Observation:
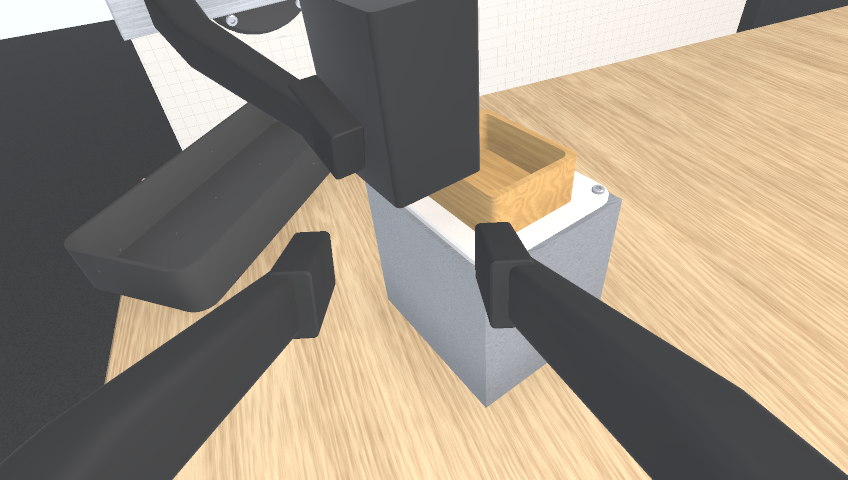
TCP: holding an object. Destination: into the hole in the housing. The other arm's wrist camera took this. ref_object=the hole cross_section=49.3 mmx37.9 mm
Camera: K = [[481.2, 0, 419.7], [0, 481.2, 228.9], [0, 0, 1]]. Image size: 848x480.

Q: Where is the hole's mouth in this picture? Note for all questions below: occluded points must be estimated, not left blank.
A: (489, 147)
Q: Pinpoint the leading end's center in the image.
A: (404, 162)
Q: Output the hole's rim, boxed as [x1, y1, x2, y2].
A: [415, 112, 570, 192]
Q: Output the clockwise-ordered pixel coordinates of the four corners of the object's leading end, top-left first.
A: (333, 154), (408, 124), (482, 170), (398, 210)
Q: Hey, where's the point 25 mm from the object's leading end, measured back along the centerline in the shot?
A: (395, 95)
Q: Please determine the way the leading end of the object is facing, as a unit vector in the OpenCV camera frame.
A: [0.09, 0.77, 0.63]
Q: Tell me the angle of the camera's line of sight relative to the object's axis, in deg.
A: 59 degrees
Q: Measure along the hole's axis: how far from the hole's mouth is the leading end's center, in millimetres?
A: 10 mm
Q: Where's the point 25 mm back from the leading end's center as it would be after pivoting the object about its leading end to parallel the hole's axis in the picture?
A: (395, 95)
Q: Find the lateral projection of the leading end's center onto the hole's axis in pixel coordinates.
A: (489, 125)
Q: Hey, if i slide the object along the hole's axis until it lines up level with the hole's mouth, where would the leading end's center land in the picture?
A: (407, 184)
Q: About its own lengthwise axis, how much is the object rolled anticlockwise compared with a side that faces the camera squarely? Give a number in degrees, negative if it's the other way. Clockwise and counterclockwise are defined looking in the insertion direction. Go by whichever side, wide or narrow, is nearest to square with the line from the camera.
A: +29
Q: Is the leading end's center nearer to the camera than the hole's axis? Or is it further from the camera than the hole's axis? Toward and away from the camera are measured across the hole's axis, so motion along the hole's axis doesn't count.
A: nearer
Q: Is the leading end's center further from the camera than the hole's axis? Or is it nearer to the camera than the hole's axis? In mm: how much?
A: nearer, 23 mm
